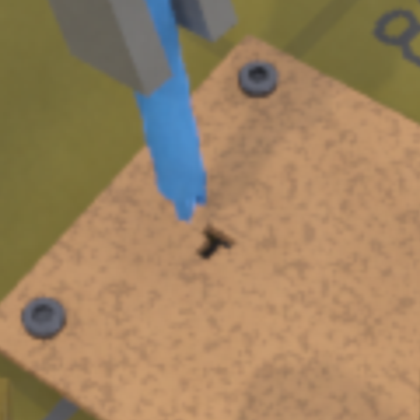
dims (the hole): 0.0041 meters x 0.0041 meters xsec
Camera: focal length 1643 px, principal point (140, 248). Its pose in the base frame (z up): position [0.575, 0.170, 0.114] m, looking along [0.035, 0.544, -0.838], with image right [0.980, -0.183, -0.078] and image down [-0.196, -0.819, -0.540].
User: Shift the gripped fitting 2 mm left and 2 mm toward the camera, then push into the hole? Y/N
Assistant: No. That move goes the wrong way. Tilt the gripped fitting's back end 4 degrees right and 2 degrees toward the camera, pivoting on its leading end. Turn it 23 degrees clockwise, as seen from its back end. Shift the gripped fitting 2 mm right and 2 mm toward the camera. Then slide it straight in.
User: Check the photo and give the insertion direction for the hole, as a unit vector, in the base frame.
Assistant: [0.00, 0.00, -1.00]
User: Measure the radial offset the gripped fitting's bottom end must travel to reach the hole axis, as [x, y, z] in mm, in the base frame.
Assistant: [2.0, -2.4, 0.0]
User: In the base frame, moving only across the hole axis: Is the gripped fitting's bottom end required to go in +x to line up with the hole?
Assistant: yes
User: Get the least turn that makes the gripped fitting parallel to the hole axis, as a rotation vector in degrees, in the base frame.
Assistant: [3, 4, 0]
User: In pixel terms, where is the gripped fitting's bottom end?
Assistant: (188, 208)
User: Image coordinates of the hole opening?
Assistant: (211, 244)
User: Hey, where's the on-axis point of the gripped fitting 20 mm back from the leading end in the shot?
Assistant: (162, 94)
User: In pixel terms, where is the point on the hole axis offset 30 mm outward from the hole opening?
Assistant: (199, 79)
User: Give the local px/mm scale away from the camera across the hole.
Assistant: 7.4
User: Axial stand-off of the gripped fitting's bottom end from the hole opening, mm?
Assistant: 5 mm
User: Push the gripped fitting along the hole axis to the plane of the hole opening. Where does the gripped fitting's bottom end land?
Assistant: (190, 231)
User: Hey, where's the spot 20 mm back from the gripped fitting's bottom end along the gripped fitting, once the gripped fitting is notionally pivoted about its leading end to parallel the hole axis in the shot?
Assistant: (177, 98)
